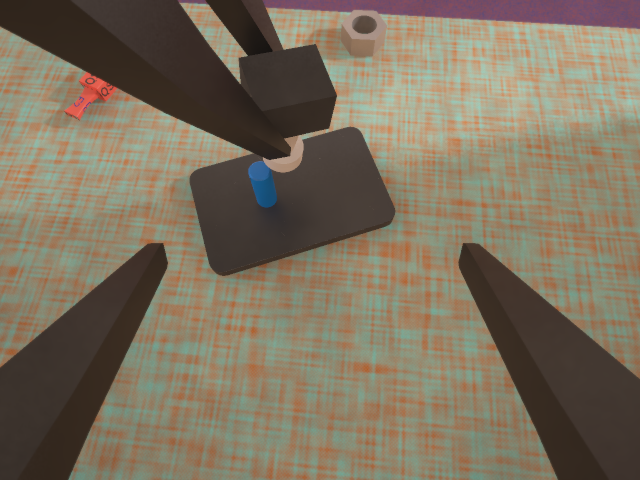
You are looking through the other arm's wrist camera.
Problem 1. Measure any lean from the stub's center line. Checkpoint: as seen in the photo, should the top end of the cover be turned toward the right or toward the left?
left

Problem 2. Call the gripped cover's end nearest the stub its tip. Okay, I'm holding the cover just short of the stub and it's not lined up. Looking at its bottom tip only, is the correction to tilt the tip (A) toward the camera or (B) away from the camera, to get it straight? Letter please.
A

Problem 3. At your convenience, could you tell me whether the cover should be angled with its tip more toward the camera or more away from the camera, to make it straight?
Toward

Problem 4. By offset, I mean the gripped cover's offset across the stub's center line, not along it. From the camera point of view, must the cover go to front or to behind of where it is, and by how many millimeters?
To front, 5.2 mm

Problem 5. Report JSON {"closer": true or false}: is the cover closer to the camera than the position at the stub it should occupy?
{"closer": false}

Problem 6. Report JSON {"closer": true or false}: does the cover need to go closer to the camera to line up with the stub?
{"closer": true}

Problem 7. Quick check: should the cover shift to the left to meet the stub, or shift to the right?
It should shift to the left.

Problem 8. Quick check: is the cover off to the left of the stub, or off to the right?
It's off to the right.
